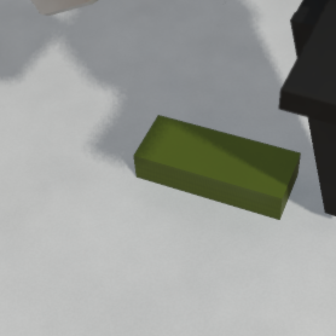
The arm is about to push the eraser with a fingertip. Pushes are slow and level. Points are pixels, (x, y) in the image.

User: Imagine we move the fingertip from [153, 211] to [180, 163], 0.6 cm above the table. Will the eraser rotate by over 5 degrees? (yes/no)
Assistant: yes
